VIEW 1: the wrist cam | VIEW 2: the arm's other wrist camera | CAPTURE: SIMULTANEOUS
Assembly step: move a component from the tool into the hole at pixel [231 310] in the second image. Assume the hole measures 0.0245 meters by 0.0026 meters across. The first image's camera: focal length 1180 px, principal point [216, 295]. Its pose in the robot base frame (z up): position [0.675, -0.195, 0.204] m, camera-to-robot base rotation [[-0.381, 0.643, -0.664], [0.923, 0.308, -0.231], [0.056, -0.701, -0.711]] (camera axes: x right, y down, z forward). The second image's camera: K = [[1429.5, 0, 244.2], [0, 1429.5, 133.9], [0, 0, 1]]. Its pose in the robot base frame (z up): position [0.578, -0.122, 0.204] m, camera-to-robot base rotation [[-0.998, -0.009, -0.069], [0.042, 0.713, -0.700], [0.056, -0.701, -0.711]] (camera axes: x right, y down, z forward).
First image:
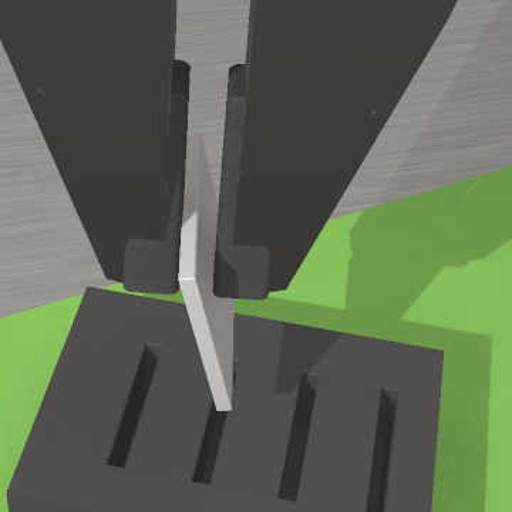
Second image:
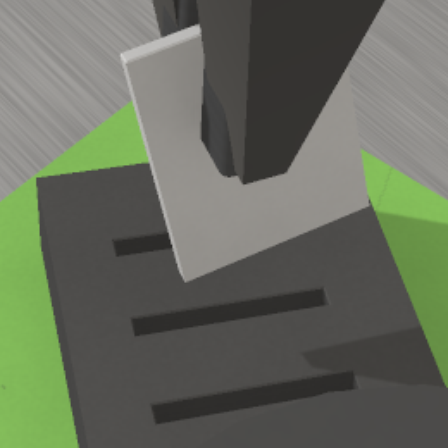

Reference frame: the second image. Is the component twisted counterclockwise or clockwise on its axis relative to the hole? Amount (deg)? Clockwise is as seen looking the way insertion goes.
counterclockwise, 9°
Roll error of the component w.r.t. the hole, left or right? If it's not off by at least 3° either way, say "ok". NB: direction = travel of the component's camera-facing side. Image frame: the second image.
right
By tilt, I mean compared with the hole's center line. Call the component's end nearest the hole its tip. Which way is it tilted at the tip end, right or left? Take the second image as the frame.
right
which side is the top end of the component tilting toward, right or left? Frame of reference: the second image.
left
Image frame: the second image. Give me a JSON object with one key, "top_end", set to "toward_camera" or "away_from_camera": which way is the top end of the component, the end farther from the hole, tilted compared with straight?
{"top_end": "away_from_camera"}
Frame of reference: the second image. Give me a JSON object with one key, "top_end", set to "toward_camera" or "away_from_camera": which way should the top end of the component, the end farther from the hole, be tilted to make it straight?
{"top_end": "toward_camera"}
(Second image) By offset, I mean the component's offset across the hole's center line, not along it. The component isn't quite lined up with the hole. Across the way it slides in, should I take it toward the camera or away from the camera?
toward
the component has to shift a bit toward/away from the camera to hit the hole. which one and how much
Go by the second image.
toward, 1.8 mm
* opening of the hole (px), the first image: [217, 417]
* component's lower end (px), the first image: [226, 341]
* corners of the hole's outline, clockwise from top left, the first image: [223, 357], [239, 360], [209, 483], [192, 480]
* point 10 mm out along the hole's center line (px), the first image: [221, 375]
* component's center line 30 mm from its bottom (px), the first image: [193, 212]
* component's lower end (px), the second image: [275, 239]
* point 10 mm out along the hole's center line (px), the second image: [235, 259]
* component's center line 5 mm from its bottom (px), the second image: [268, 208]
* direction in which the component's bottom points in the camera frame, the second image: [0.17, 0.77, 0.61]
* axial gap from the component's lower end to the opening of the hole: 12.2 mm
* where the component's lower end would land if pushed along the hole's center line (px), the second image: [268, 303]
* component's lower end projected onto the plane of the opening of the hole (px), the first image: [221, 393]
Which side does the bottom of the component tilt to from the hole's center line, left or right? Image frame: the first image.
right
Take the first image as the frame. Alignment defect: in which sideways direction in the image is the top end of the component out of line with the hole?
Left
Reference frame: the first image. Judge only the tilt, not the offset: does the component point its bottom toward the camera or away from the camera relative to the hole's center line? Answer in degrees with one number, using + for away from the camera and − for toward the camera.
10
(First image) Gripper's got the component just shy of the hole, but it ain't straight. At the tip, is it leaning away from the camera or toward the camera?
Away
